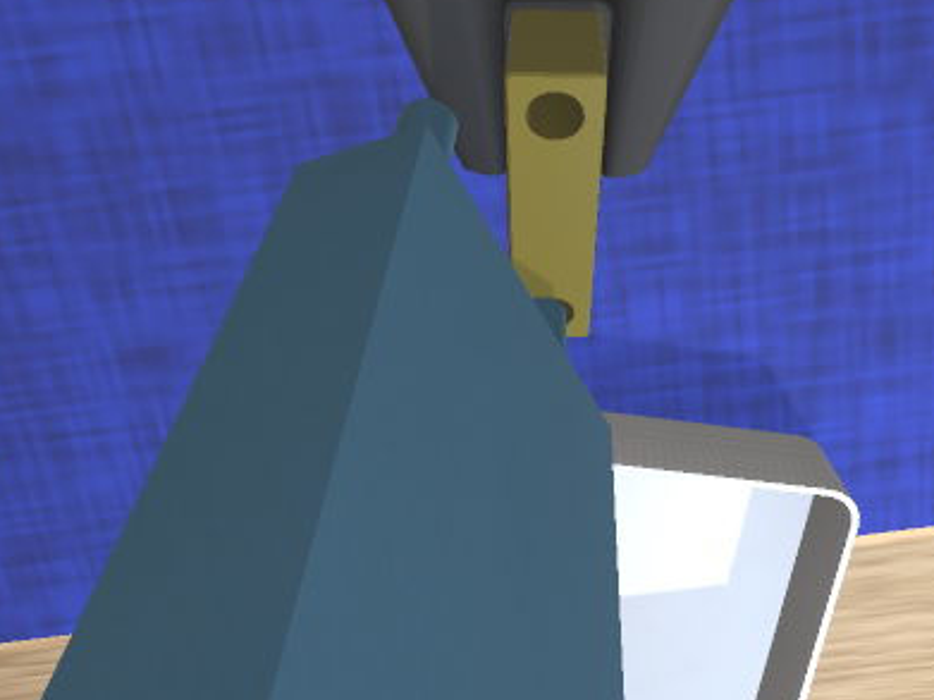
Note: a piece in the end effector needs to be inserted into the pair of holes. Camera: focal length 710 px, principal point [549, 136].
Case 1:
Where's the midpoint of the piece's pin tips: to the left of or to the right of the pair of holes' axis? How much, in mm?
8.1 mm left
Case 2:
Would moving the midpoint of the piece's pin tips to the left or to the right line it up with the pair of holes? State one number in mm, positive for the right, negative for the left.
+8.1
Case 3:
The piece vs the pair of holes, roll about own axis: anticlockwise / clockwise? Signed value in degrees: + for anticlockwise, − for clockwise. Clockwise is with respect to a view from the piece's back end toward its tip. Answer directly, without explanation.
+22
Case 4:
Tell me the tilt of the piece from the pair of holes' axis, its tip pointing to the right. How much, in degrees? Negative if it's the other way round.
+1
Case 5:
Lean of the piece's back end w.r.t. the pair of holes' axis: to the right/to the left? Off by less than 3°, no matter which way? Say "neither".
neither
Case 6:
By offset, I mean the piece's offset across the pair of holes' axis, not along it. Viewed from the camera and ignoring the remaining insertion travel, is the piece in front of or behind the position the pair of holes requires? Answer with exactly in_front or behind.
in_front
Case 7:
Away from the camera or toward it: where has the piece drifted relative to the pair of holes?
Toward it
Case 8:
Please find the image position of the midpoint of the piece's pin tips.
[492, 225]
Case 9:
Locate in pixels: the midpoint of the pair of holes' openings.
[552, 226]
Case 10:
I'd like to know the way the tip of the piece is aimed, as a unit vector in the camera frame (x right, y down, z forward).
[0.02, -0.61, 0.80]
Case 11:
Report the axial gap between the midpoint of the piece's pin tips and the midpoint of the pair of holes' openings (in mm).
1.7
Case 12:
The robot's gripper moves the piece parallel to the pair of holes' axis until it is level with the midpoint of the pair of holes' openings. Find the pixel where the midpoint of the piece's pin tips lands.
[493, 216]
